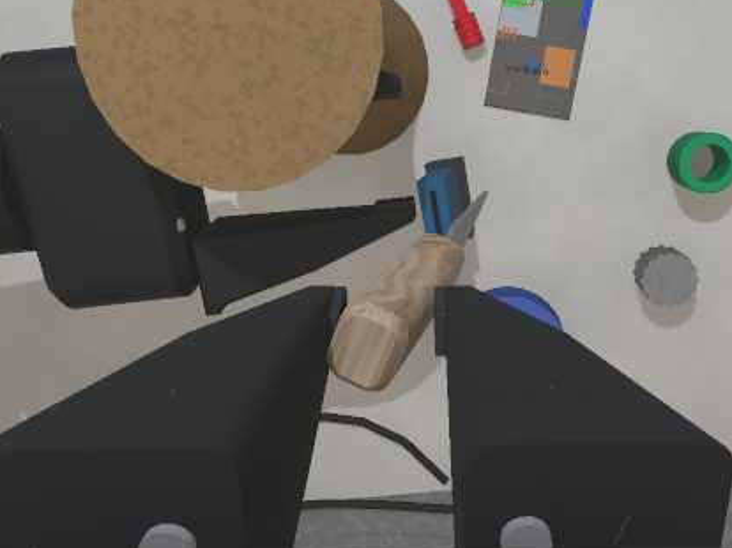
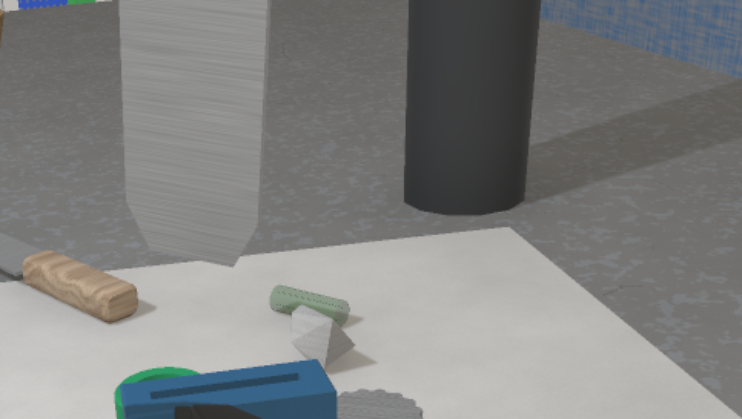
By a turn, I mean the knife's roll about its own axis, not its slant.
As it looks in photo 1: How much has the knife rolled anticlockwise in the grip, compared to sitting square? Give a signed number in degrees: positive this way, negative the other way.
-22

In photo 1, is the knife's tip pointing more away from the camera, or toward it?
Away
